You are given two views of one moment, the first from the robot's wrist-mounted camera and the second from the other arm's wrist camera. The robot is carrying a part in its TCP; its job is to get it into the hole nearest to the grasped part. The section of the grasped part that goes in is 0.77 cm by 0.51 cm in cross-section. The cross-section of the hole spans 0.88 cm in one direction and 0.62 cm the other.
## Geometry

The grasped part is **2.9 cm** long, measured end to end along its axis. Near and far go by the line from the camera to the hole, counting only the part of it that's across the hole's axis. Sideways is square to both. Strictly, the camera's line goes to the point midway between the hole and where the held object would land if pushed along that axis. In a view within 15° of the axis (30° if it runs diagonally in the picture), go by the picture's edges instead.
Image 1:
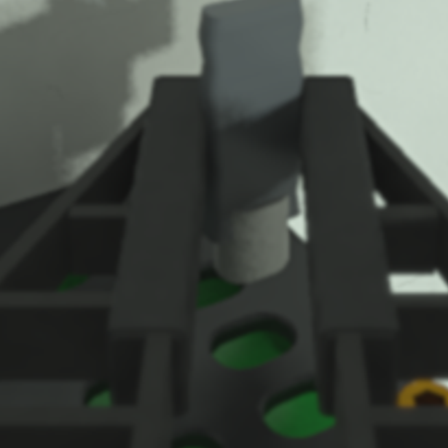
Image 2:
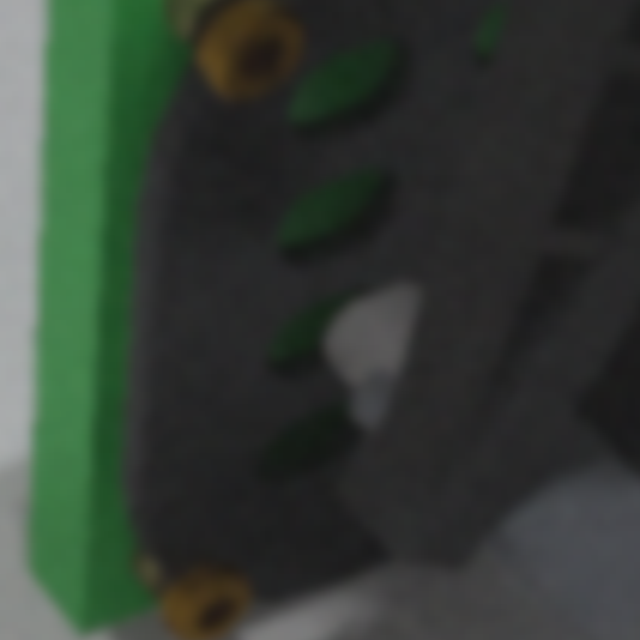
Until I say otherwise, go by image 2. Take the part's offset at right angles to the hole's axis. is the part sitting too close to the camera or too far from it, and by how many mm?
too far from the camera, 1 mm
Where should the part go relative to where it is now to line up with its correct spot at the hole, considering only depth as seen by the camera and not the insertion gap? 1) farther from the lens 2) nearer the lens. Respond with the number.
2
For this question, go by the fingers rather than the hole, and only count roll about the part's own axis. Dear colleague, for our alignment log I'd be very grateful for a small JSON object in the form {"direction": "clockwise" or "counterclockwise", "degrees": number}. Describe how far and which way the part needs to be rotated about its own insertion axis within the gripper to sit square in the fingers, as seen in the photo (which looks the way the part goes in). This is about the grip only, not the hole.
{"direction": "clockwise", "degrees": 30.9}
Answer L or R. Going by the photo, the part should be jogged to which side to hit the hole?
R
